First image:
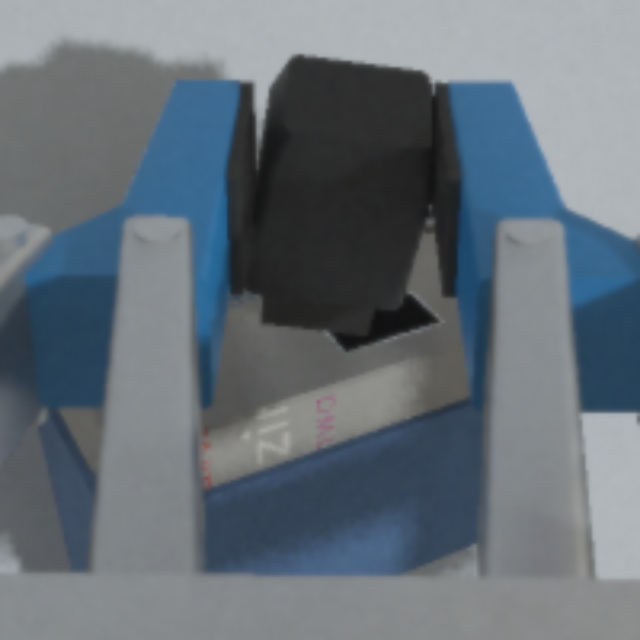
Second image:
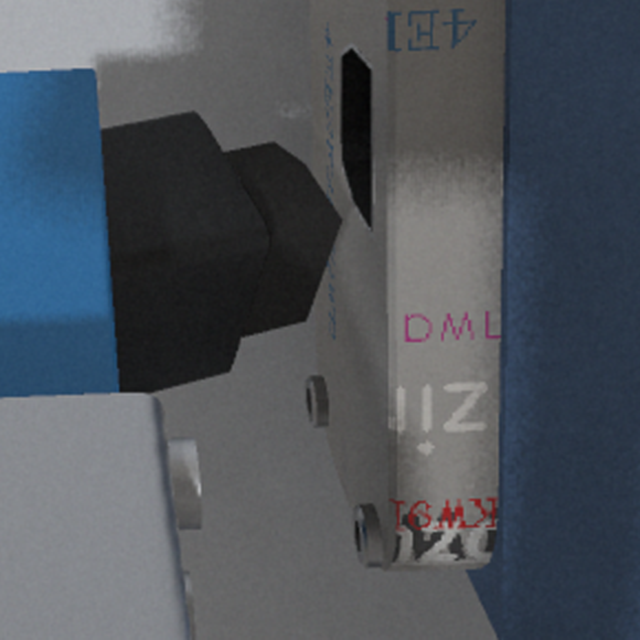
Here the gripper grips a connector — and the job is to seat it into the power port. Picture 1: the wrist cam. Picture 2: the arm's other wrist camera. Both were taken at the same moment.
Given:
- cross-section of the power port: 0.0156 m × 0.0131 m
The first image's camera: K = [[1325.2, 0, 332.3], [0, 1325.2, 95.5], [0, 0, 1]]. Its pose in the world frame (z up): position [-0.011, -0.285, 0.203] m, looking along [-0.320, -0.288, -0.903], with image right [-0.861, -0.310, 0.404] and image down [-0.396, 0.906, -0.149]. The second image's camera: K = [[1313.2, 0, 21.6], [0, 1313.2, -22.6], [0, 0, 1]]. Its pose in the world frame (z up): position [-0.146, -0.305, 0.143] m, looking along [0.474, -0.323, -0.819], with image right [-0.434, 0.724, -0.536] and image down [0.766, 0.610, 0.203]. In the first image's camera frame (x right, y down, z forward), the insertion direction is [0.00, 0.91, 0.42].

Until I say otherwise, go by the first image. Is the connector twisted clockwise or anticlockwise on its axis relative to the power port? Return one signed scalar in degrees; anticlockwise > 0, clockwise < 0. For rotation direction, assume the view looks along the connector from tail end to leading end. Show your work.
Across its leading end, its midline runs from (263, 289) to (367, 301)
Matched to the power port, that would run from (268, 310) to (361, 281)
So it's rolled about 29° clockwise
Final answer: -29

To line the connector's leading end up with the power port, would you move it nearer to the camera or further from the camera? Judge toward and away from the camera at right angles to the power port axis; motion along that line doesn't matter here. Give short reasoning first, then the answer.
The first image: leading end at (315, 295), power port at (371, 313)
The second image: leading end at (294, 223), power port at (356, 129)
Let g be the gap along the axis, d the offset away from the first image's camera, and s the offset to the right in the first image
s ≈ -8.0 mm
In the first image it looks 2.4 mm out along the axis: 0.83 g + 0.56 d + 0.01 s = 2.4
In the second image it looks 8.7 mm across the axis (down is positive): -0.74 d - 0.67 s = 8.7
Solving: g = 6.0 mm, d = -4.5 mm
Final answer: further

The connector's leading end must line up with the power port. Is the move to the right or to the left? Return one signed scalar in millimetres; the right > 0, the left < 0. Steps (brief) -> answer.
Leading end at (315, 295), power port at (371, 313)
Gap along the axis ≈ 6.0 mm
Pushed straight in, it lands at (315, 330)
Its miss has a component of 55.5 px to the left
Scale that way ≈ 6.94 px/mm
Offset = 55.5 / 6.94 = 8.0 mm
Final answer: 8.0

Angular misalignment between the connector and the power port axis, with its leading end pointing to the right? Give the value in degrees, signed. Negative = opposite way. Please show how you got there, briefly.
Leading end at (315, 295)
30 mm back along its center line: (348, 148)
If it were straight, that would be at (315, 102)
The difference has a component of 34.3 px to the right
At about 7.8 px/mm, that's 34.3 / 7.8 = 4.4 mm
Its tail end leans asin(4.4 / 30) = 8° that way, so its leading end points to the left
Final answer: -8

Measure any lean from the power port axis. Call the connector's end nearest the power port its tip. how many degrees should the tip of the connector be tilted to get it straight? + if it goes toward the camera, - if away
+19°
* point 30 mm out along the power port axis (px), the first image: (374, 128)
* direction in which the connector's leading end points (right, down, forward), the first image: [-0.15, 0.71, 0.68]
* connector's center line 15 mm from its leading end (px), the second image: (153, 255)
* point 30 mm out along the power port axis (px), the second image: (42, 145)
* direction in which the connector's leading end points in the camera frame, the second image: [0.94, -0.15, 0.30]
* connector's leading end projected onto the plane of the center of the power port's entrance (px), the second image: (357, 220)
